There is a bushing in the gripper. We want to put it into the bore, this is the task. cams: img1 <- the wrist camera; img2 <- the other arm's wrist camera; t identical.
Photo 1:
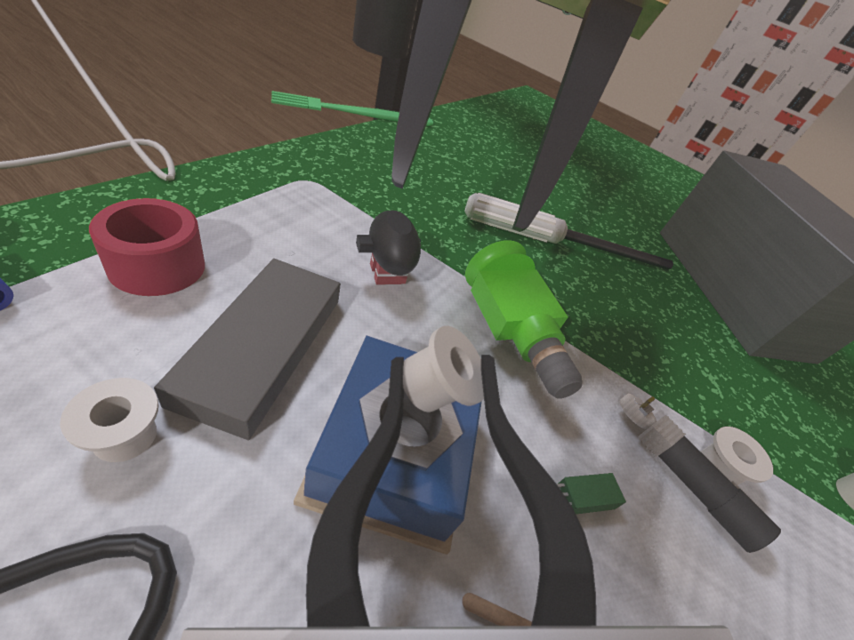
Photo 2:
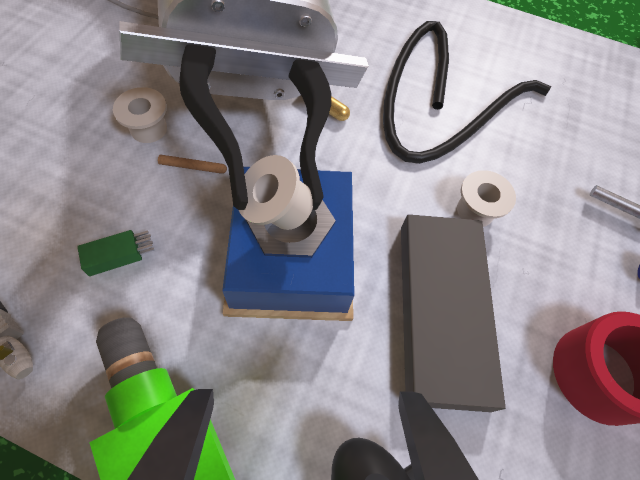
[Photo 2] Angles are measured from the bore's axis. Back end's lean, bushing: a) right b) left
b
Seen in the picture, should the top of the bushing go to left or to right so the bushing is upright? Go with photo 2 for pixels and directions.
right
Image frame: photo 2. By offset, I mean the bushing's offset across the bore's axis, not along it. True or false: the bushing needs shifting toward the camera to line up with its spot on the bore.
False
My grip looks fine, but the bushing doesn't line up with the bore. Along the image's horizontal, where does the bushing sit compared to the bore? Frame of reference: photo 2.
To the right of it.
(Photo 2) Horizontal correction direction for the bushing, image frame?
left
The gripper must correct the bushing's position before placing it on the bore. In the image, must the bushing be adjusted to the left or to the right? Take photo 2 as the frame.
To the left
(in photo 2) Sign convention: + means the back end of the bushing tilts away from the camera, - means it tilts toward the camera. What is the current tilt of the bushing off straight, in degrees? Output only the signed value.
-5
